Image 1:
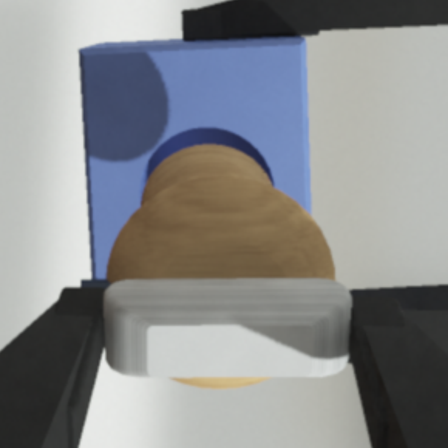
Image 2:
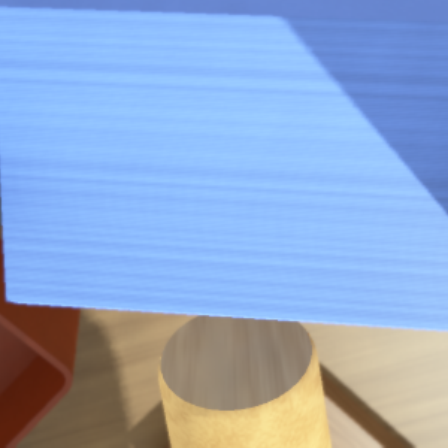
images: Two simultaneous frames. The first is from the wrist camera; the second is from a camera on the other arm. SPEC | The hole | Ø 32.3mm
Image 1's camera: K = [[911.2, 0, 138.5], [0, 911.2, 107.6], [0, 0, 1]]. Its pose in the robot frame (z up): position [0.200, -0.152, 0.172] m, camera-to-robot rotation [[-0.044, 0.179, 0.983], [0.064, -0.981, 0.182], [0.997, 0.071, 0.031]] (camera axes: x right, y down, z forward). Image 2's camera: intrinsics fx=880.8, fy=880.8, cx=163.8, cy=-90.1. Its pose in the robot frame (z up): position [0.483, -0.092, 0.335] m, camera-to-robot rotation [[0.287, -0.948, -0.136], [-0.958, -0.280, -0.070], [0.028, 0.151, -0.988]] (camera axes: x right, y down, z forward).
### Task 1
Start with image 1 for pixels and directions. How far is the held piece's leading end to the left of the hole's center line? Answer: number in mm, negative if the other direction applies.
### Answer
-0.2
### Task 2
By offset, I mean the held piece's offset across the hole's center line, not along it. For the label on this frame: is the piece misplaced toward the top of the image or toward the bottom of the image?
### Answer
Top
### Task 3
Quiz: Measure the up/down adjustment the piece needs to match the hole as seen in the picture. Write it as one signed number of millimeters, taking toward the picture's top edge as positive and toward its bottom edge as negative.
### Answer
-2.7 mm
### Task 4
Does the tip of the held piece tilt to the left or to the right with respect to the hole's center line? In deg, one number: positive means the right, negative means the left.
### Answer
-3
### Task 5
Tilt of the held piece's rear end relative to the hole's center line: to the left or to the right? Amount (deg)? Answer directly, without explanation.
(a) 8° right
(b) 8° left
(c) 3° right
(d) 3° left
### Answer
c
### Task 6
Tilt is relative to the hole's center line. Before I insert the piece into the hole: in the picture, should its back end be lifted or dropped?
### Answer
Lifted
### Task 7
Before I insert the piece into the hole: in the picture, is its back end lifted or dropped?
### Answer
Dropped
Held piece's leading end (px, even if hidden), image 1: [207, 206]
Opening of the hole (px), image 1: [206, 194]
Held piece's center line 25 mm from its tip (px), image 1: [215, 257]
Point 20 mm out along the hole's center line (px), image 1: [206, 212]
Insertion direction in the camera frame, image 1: [0.08, -0.11, 0.99]
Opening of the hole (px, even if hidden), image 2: [254, 223]
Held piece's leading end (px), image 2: [235, 353]
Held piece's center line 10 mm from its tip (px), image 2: [244, 402]
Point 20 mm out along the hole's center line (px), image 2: [251, 323]
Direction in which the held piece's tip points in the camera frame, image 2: [-0.17, -0.97, -0.18]
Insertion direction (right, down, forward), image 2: [0.00, -0.97, -0.25]
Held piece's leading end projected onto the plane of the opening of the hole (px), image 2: [238, 223]
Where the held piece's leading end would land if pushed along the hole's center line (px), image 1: [207, 183]
